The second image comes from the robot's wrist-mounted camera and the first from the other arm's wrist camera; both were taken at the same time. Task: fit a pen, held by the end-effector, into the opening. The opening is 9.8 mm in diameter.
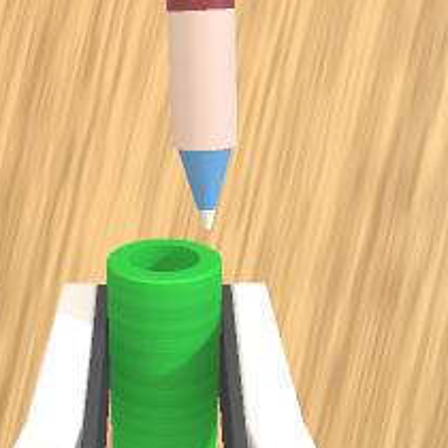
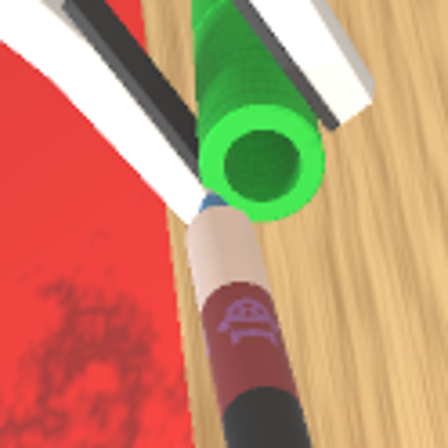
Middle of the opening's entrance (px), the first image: (164, 258)
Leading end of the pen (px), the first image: (207, 228)
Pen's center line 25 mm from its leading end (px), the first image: (201, 26)
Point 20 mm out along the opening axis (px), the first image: (164, 111)
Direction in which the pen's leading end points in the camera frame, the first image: [0.05, 0.95, 0.32]
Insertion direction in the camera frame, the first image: [0.00, 0.92, 0.40]
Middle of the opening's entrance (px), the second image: (262, 166)
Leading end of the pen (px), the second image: (209, 191)
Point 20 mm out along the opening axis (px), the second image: (272, 245)
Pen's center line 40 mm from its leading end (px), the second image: (255, 386)
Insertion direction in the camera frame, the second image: [-0.09, -0.65, 0.75]
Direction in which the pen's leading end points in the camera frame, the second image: [-0.17, -0.67, 0.72]
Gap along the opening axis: 6 mm
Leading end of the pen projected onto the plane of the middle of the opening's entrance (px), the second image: (208, 169)
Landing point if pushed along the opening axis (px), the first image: (206, 269)
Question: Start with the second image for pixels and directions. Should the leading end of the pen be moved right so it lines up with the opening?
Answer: Yes
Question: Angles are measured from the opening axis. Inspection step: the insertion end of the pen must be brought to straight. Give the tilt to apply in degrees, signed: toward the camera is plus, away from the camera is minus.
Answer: -2°
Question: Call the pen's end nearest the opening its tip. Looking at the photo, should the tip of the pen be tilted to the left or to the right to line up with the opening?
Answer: To the right.
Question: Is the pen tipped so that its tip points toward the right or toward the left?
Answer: Its tip points toward the left.
